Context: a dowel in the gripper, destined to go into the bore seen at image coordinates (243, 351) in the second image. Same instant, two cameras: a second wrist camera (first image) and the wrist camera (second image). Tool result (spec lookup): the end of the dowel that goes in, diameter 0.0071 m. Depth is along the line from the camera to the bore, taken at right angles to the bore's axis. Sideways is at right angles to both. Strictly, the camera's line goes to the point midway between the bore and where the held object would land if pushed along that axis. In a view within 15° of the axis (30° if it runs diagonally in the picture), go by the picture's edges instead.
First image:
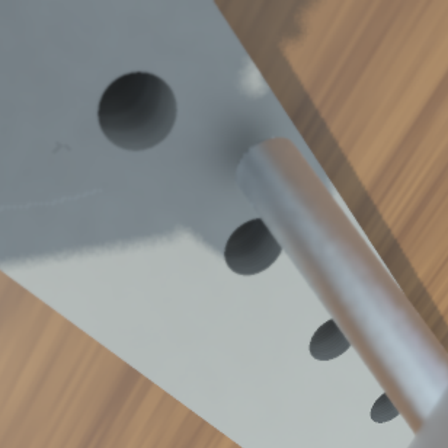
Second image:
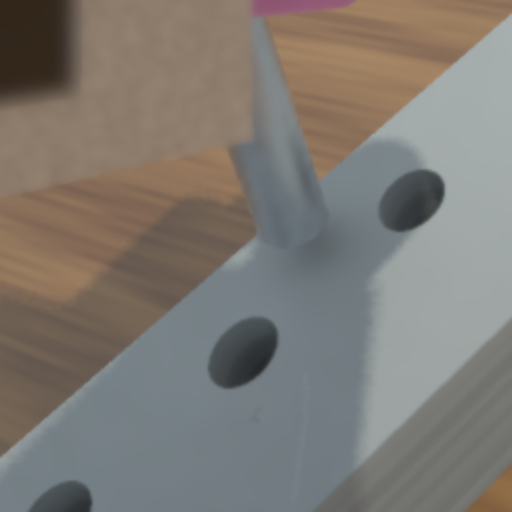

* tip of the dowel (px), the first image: [262, 160]
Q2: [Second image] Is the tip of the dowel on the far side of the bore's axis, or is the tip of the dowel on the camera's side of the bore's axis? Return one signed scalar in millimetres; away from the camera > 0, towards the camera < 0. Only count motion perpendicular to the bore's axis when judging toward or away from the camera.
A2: 5.4
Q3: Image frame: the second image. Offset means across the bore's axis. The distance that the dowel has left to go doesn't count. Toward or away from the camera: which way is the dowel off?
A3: Away from the camera
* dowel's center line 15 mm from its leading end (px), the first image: [343, 273]
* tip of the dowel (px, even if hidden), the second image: [294, 225]
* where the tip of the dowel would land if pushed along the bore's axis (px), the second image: [304, 236]
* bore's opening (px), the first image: [138, 112]
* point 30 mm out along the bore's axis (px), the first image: [303, 312]
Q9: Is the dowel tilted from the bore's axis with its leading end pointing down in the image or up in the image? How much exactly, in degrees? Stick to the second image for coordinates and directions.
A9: 15 degrees down
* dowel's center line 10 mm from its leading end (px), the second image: [271, 157]
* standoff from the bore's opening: 2.1 mm
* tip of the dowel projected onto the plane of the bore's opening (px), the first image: [252, 149]
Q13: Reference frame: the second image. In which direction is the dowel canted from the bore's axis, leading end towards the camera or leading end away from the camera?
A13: away
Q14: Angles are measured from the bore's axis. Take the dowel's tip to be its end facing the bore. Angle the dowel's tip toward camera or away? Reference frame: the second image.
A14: toward
